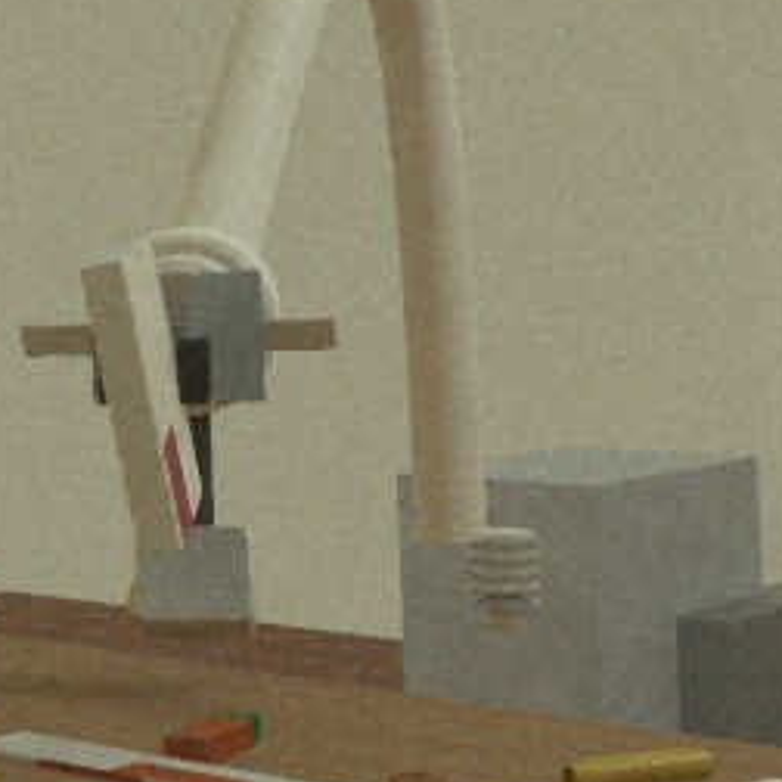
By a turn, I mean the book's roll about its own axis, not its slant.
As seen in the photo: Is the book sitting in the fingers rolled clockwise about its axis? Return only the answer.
No

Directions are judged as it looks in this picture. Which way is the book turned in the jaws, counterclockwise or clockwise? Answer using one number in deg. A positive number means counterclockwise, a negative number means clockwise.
9

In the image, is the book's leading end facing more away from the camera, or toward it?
Toward
